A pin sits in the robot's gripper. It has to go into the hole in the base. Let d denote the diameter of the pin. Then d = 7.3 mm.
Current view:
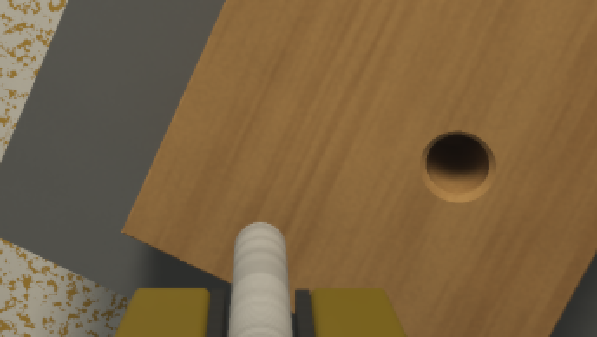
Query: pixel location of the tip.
(260, 248)
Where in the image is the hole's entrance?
(457, 167)
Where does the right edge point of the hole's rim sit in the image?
(489, 170)
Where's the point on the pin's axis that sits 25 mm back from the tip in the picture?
(260, 319)
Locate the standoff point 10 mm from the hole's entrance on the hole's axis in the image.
(461, 199)
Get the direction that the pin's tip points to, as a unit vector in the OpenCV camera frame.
[0.00, 0.00, 1.00]
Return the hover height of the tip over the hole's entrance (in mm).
7.5 mm
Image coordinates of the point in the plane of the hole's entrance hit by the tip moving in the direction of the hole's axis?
(266, 222)
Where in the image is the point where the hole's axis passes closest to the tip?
(460, 191)
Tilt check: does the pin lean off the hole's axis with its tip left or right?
Left
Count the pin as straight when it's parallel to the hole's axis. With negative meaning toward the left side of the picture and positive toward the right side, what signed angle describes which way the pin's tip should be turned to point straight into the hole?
+6°
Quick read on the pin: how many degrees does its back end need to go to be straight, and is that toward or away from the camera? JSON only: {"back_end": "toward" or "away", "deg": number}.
{"back_end": "away", "deg": 11}
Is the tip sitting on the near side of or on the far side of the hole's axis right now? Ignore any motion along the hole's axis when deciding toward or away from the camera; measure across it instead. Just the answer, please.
Far side
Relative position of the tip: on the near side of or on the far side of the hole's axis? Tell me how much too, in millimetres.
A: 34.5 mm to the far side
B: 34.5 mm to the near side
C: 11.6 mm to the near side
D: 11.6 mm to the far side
D
